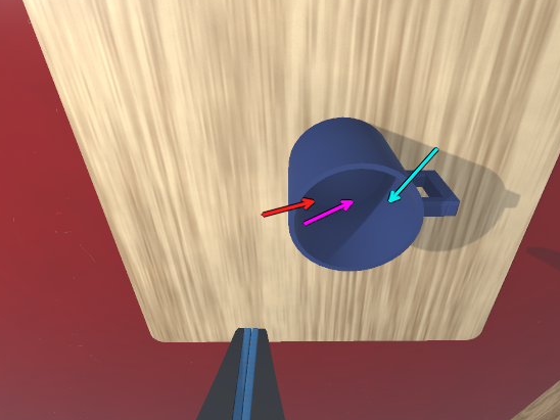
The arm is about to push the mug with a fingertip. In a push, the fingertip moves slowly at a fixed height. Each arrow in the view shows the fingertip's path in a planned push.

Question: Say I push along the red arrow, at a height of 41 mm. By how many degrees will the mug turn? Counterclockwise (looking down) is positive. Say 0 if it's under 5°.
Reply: 0
